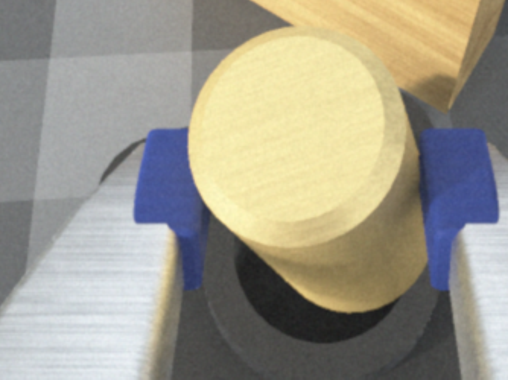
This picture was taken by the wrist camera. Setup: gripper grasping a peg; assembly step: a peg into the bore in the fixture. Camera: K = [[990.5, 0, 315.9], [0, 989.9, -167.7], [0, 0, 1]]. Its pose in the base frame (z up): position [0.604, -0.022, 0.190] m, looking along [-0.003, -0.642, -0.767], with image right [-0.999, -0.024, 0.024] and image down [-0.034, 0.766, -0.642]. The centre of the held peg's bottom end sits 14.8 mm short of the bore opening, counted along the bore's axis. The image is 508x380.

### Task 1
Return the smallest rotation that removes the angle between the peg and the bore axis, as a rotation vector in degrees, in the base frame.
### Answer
[6, -11, 0]

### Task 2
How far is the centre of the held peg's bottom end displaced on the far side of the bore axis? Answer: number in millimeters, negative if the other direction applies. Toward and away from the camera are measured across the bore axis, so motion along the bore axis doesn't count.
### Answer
-1

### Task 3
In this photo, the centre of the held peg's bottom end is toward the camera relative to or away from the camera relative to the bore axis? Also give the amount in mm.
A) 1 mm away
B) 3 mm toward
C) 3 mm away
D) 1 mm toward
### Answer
D

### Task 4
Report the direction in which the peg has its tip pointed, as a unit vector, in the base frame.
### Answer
[-0.19, -0.11, -0.98]

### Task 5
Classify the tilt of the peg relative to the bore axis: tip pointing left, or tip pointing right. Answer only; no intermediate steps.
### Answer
Right

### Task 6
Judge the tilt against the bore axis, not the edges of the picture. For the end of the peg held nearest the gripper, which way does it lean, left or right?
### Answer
left

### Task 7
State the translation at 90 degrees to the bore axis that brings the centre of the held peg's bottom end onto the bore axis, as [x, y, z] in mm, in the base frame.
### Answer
[4.0, -1.5, 0.0]

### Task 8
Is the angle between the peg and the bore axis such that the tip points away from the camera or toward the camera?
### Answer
Away

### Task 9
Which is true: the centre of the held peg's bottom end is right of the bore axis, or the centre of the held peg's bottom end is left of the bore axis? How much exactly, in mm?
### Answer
Right, 4 mm

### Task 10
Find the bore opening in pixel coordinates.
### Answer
[322, 245]

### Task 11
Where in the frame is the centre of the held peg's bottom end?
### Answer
[353, 223]

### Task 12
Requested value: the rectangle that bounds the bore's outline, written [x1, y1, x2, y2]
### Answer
[233, 159, 411, 342]

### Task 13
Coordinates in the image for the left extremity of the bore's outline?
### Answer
[235, 232]

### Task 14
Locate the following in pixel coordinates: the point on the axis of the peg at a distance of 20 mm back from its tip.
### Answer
[331, 187]

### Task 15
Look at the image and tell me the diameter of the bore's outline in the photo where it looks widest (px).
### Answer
185 px

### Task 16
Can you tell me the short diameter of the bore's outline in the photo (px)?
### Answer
177 px

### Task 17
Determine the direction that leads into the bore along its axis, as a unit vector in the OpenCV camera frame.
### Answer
[-0.02, 0.64, 0.77]

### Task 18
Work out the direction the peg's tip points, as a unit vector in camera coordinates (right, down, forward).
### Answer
[0.17, 0.55, 0.82]

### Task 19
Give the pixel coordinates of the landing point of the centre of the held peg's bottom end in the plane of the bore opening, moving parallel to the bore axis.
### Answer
[348, 256]
